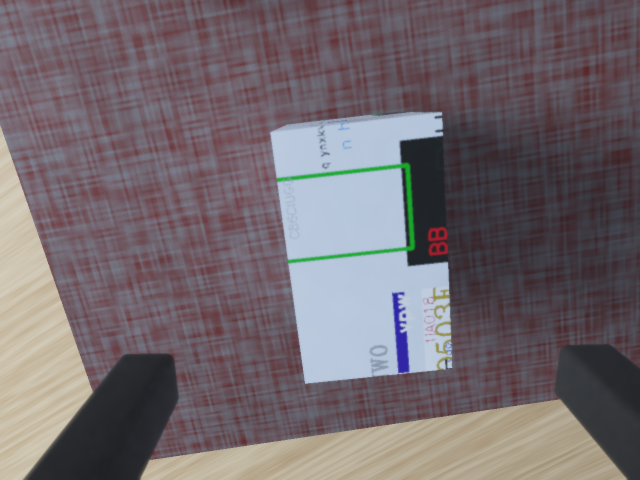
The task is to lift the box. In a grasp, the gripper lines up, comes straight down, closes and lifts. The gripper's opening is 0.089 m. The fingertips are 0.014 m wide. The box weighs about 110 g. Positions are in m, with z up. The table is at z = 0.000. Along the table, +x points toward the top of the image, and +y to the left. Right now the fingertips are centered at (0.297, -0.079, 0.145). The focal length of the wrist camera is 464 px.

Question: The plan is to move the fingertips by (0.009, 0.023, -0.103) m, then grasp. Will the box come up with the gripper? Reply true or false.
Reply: false
